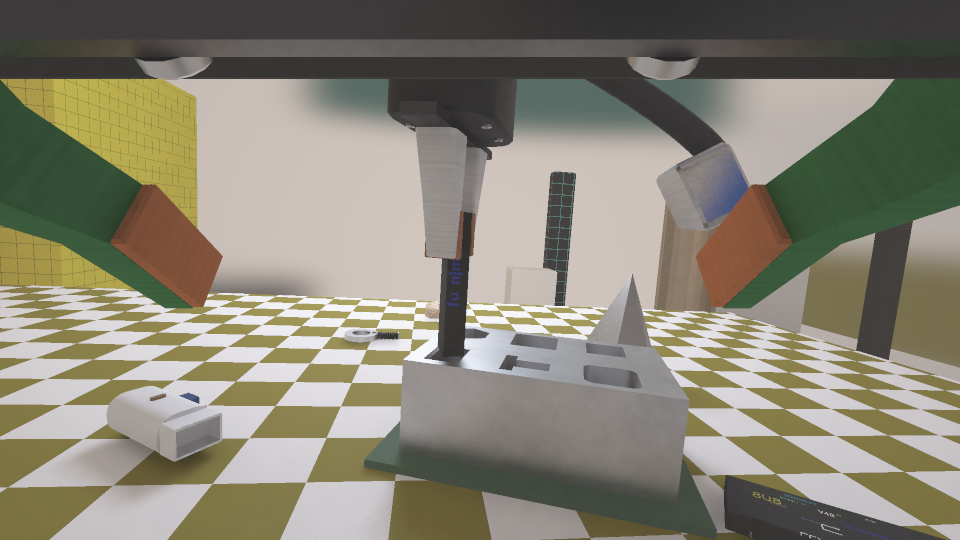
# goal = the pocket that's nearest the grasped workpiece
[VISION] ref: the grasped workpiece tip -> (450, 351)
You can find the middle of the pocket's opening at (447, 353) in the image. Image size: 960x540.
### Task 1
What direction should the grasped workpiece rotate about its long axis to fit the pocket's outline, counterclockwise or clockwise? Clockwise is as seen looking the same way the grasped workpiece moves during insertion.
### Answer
Clockwise

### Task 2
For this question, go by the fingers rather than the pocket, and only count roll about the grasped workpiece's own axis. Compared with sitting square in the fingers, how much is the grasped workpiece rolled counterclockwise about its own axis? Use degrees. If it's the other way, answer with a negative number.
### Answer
28

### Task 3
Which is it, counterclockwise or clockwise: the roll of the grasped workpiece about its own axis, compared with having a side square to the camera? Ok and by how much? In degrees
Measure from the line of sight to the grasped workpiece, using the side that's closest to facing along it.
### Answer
12 deg counterclockwise

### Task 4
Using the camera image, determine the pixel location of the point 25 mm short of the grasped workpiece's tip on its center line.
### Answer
(452, 310)

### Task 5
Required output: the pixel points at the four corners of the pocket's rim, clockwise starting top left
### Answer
(426, 358), (440, 346), (467, 350), (456, 362)

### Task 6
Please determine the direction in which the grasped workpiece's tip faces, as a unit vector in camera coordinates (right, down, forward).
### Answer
[-0.06, 0.99, 0.11]

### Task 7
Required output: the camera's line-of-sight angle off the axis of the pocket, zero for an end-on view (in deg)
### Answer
72

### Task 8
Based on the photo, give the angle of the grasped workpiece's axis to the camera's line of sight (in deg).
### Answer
73

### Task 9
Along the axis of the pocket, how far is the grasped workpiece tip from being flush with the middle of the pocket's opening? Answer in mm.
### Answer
1.7 mm

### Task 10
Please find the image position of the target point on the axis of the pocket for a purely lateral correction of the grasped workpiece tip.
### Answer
(447, 351)

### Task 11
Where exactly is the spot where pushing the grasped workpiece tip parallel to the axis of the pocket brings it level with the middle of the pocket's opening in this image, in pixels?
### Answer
(450, 354)
